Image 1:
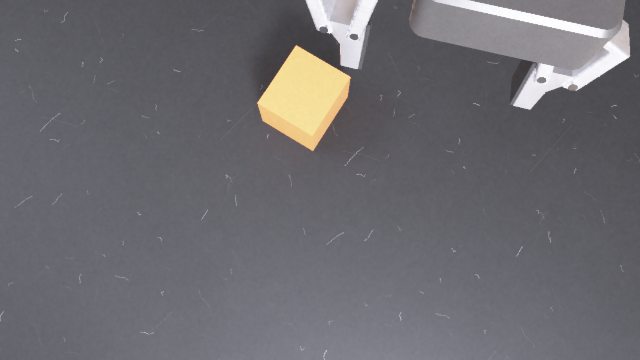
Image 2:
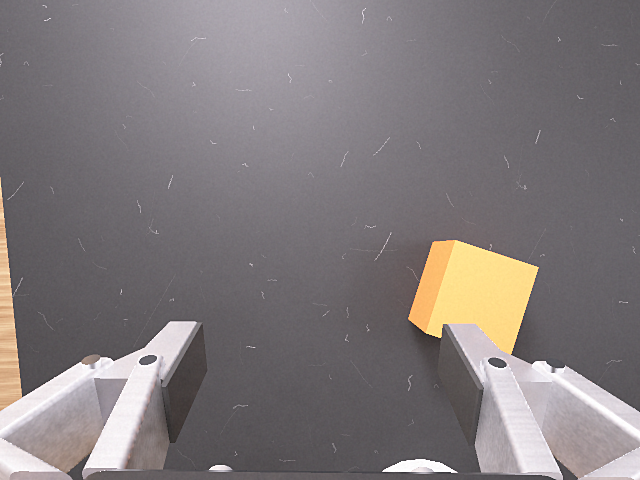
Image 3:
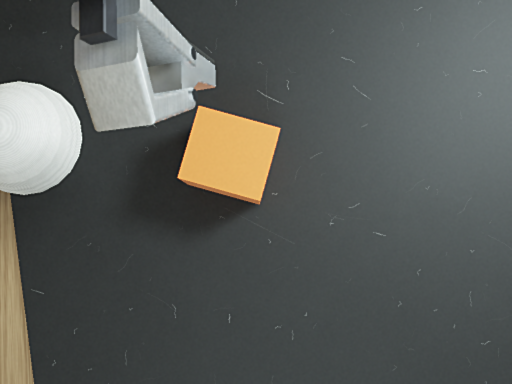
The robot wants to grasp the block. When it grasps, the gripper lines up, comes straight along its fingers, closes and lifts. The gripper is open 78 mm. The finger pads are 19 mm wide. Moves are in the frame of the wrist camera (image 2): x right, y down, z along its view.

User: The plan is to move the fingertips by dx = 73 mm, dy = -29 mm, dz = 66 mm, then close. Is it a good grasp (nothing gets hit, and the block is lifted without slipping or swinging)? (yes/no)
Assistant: yes

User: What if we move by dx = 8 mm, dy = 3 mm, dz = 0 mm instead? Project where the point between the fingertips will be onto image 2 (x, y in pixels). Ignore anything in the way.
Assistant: (345, 356)

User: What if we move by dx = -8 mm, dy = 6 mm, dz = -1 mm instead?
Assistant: (299, 365)

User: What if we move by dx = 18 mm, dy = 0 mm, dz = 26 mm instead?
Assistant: (366, 329)

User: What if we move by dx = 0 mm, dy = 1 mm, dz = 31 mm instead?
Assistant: (321, 329)
